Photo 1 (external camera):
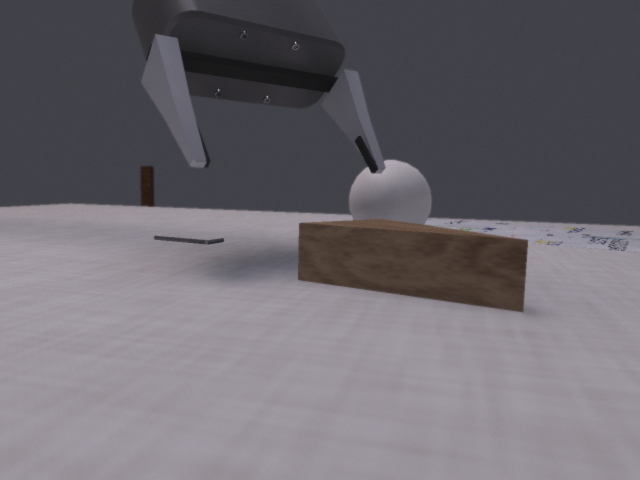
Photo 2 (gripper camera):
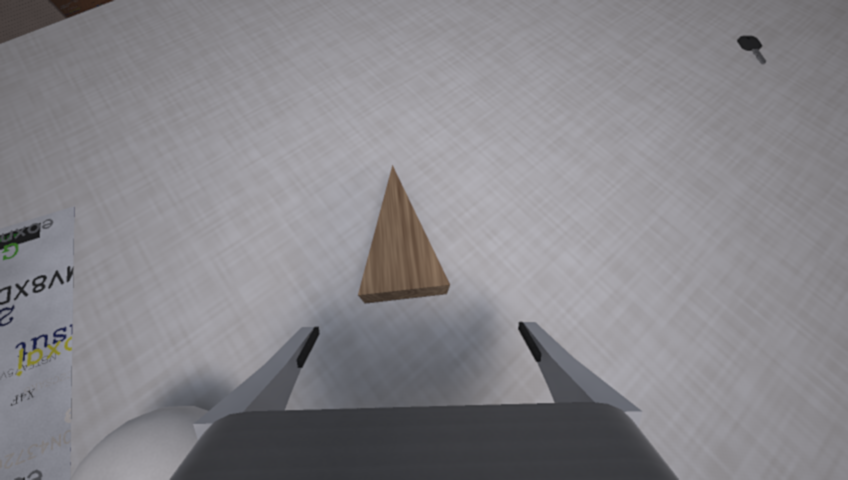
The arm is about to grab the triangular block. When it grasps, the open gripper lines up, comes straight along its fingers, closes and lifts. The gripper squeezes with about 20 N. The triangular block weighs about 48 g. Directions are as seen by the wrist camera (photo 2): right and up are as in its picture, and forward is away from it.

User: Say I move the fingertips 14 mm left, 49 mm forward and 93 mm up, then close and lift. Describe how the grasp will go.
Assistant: The fingers miss it, and close on air.

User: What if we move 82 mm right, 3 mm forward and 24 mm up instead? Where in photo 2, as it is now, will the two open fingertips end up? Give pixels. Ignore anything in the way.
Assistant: (474, 283) and (667, 279)

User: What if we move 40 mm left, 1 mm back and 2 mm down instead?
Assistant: (243, 333) and (443, 329)
